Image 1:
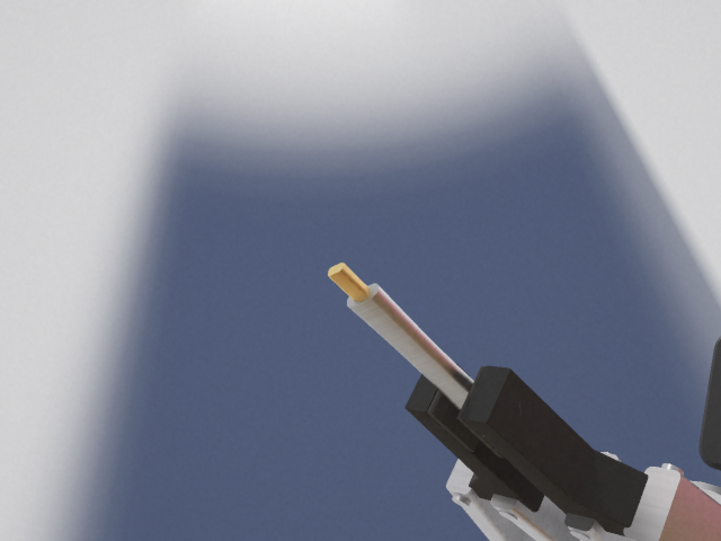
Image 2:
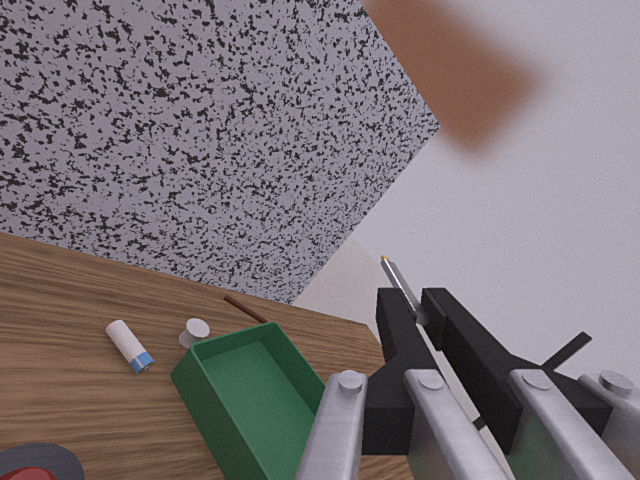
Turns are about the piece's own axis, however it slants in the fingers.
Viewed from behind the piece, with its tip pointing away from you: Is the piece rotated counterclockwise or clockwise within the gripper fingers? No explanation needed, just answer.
clockwise
